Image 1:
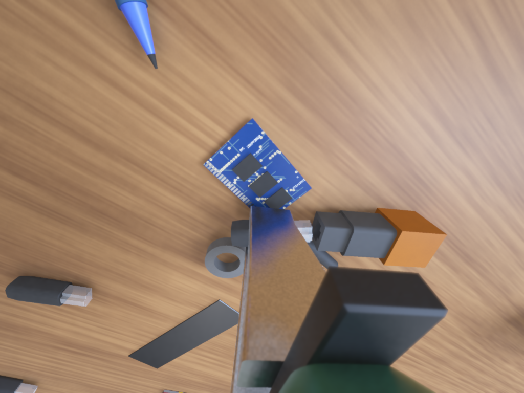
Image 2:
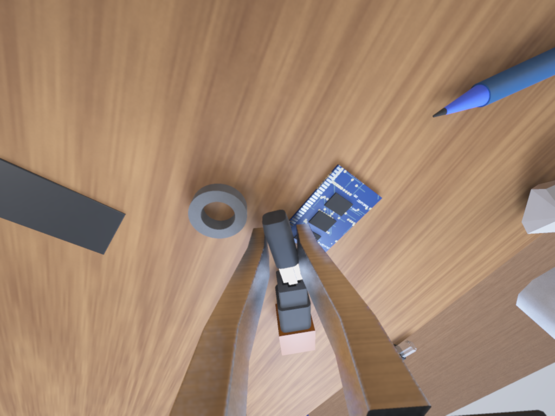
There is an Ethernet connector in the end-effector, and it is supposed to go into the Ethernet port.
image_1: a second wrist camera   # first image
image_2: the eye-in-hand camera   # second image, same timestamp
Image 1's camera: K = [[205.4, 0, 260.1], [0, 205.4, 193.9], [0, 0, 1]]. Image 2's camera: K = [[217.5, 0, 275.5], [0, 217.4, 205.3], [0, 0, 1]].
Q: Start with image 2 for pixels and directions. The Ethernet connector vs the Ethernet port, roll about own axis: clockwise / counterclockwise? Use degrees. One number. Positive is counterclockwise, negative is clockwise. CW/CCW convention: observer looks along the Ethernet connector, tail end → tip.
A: -4
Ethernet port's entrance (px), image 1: (316, 230)
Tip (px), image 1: (310, 231)
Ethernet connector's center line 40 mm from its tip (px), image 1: (243, 233)
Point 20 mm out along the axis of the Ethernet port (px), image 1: (284, 228)
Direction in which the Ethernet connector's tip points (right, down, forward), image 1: [1.00, -0.03, 0.00]
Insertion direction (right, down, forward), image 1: [0.99, 0.09, 0.10]
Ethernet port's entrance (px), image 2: (290, 279)
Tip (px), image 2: (292, 277)
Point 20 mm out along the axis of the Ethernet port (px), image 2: (288, 257)
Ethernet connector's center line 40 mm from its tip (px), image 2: (276, 226)
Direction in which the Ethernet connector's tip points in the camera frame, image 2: [0.25, 0.83, 0.50]
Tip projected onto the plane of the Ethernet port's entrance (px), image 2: (293, 282)
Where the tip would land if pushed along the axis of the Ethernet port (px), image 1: (318, 231)
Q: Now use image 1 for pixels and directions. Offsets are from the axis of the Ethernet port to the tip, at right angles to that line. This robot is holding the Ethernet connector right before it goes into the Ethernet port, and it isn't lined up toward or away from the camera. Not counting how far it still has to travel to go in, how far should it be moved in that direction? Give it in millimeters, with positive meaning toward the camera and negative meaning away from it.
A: -2.8 mm
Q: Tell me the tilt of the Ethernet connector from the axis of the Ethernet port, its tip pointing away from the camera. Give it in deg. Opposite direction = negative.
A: -7
